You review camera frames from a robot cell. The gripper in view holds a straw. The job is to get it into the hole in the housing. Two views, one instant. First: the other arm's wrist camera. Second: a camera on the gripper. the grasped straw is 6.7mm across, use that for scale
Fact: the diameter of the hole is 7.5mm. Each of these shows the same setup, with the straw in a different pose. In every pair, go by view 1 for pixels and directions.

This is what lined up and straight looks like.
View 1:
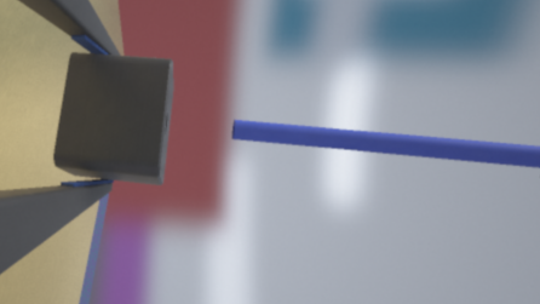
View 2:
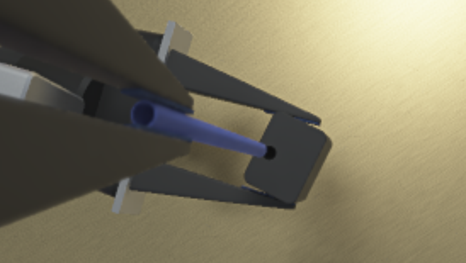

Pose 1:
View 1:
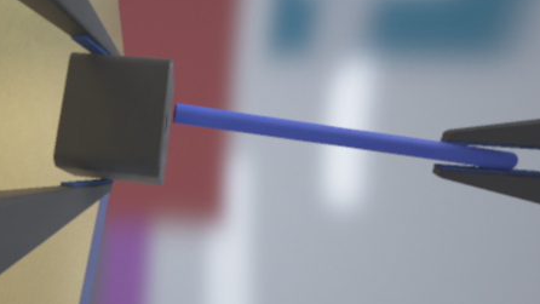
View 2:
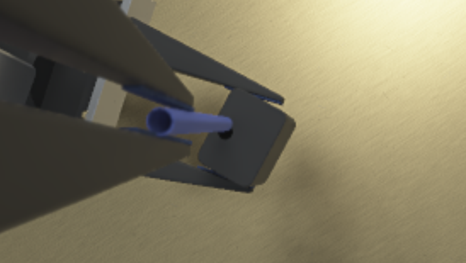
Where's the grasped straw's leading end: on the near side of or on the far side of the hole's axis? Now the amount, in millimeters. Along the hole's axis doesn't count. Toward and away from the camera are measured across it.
0.2 mm to the near side
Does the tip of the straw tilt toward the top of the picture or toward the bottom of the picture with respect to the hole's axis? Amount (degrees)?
3° up
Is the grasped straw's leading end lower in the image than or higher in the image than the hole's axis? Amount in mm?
3.7 mm higher
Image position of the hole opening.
[166, 123]
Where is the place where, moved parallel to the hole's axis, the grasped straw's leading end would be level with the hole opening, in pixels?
[167, 112]

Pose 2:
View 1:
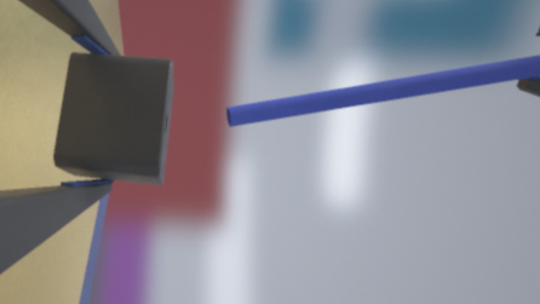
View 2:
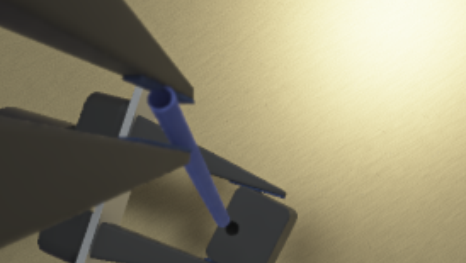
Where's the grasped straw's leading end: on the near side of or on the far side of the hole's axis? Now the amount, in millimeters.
0.2 mm to the near side
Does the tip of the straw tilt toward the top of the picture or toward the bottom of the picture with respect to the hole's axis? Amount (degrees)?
14° down
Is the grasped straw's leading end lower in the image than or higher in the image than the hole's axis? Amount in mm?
4.0 mm higher
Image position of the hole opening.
[166, 123]
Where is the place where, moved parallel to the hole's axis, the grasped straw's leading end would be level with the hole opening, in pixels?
[167, 111]

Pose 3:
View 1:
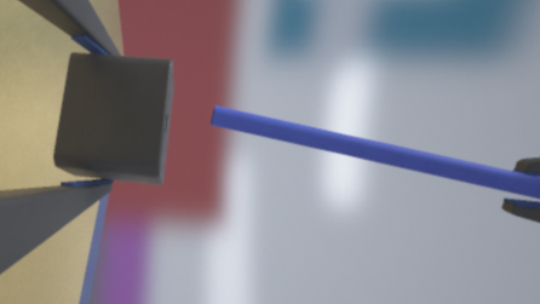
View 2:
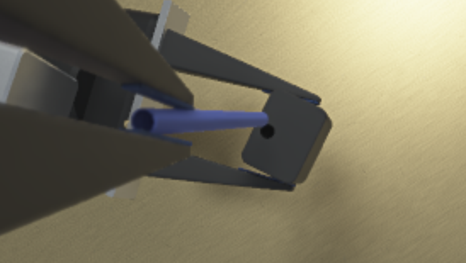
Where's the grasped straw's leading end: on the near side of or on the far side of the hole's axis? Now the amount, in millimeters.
0.4 mm to the near side
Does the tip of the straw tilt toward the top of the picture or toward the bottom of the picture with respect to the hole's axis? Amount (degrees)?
8° up
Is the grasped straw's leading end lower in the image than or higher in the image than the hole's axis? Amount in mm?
4.1 mm higher
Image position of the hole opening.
[166, 123]
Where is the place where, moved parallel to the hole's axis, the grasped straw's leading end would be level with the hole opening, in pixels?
[167, 111]

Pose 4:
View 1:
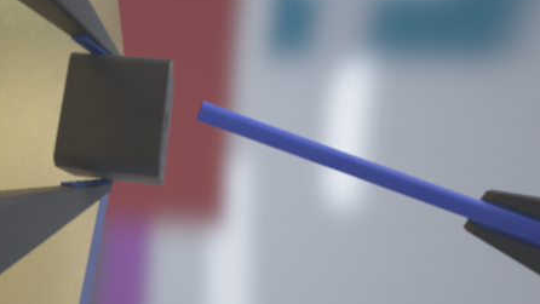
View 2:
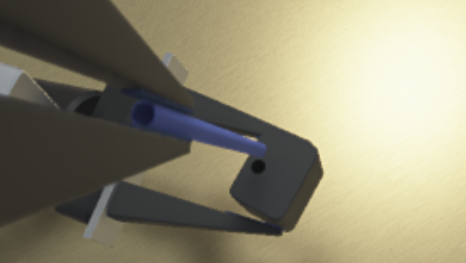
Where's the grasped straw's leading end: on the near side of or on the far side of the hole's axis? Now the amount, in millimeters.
1.7 mm to the far side
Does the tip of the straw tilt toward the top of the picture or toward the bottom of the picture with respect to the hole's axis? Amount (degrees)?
15° up
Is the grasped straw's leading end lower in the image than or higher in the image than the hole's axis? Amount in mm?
5.4 mm higher
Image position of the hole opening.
[166, 123]
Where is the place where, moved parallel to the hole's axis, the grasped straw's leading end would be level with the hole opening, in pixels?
[168, 107]
